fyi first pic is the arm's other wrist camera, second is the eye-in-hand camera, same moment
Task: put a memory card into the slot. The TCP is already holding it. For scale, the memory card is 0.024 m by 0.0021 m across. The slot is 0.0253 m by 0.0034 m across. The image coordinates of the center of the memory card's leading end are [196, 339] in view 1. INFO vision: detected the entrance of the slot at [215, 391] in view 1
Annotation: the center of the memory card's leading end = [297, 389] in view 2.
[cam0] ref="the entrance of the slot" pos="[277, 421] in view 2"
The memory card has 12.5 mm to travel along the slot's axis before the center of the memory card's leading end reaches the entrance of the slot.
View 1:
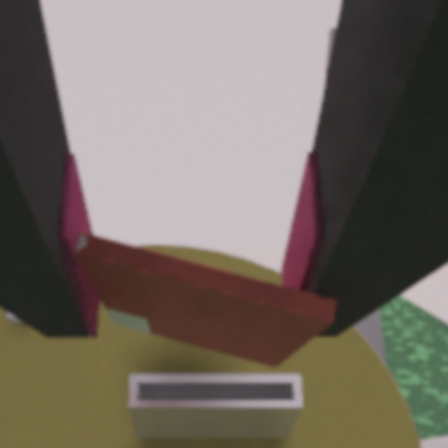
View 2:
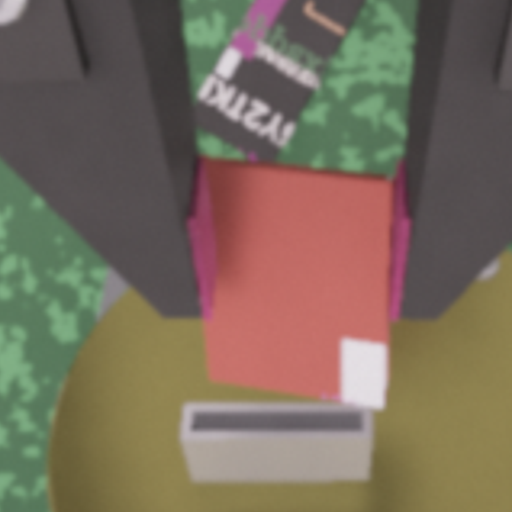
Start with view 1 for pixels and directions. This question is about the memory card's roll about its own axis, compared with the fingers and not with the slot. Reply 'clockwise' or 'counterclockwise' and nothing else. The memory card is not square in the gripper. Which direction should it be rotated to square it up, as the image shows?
counterclockwise
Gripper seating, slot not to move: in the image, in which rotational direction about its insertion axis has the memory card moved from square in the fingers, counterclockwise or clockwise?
Clockwise
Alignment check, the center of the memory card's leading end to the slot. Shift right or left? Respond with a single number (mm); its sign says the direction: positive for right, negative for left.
3.3
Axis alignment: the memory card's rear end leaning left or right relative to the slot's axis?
Right
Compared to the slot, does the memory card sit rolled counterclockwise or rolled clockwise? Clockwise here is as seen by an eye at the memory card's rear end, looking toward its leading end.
Clockwise
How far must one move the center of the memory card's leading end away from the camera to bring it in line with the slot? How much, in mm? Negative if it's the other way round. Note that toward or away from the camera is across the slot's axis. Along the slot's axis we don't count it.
-2.2
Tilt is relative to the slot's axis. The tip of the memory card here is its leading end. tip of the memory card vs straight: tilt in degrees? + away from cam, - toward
+20°
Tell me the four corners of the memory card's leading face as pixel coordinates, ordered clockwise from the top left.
[117, 310], [279, 354], [275, 368], [113, 324]
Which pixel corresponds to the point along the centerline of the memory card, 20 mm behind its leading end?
[201, 307]
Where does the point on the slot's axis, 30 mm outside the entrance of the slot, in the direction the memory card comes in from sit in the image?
[227, 280]
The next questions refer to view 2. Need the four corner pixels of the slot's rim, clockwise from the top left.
[192, 411], [363, 410], [363, 430], [190, 431]
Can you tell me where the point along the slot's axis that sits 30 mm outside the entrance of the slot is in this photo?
[267, 294]
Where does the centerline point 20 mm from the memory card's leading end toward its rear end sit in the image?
[292, 259]
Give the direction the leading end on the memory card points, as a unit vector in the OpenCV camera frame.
[-0.01, 0.84, 0.55]
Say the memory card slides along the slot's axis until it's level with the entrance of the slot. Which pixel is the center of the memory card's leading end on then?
[299, 435]
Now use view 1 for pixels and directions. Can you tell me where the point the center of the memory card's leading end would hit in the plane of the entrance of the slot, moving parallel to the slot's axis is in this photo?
[195, 377]
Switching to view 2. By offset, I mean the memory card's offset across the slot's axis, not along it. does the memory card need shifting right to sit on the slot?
no
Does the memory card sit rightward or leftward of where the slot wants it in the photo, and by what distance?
Rightward, 3.0 mm
